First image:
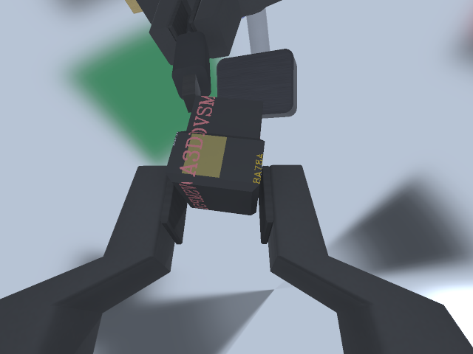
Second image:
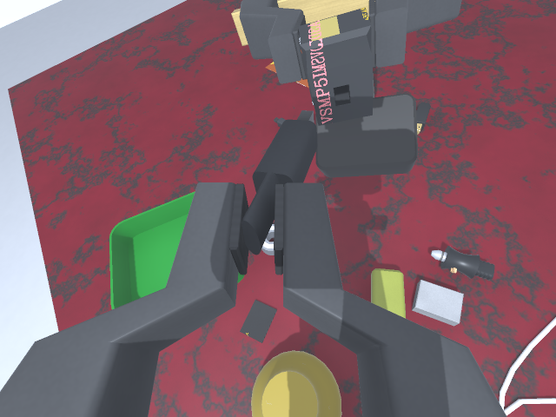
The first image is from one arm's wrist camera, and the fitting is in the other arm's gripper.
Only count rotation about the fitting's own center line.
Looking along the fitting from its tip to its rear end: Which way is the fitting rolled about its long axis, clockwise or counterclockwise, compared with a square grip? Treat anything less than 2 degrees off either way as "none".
clockwise

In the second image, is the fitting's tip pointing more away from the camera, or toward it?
away

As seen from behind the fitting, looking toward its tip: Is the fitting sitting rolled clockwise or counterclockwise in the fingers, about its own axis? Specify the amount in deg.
7 degrees counterclockwise

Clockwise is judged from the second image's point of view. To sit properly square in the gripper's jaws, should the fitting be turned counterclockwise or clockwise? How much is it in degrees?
7 degrees clockwise
